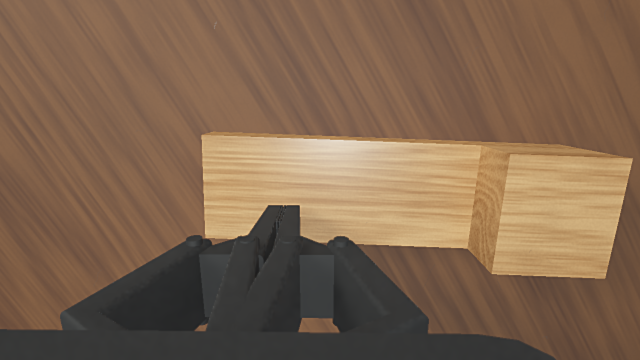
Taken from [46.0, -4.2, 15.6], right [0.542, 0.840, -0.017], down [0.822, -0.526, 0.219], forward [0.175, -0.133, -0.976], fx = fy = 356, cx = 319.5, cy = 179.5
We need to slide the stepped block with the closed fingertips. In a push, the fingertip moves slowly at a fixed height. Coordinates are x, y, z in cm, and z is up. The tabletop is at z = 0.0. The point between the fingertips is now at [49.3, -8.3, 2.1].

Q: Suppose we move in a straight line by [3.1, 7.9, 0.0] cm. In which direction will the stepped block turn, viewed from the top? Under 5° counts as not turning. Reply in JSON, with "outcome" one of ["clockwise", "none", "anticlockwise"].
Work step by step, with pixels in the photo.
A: The push goes from [284, 228] to [498, 190].
In the photo, it goes mostly right.
The center of mass is at [425, 195]. Projected to the push's height, it's at [431, 200].
The push's line passes through the center of mass.
Pushing right, through the center of mass, slides it with almost no turn.
Answer: {"outcome": "none"}

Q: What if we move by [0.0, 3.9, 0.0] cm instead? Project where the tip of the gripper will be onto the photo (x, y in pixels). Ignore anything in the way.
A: [367, 178]

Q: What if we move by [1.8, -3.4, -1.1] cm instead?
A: [246, 289]

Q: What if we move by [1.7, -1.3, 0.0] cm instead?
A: [281, 277]

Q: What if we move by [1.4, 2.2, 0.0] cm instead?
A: [349, 228]

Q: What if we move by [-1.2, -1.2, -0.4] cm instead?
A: [246, 216]
